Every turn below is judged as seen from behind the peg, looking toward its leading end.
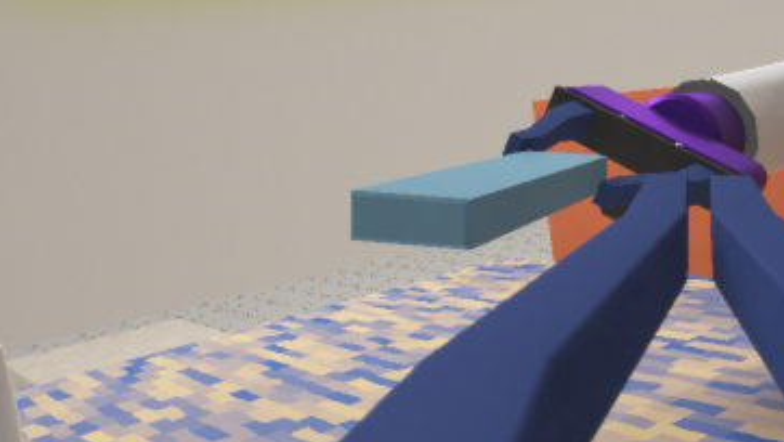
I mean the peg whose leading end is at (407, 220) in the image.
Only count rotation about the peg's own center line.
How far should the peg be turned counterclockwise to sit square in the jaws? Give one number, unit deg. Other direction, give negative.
22
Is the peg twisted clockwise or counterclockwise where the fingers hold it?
Clockwise
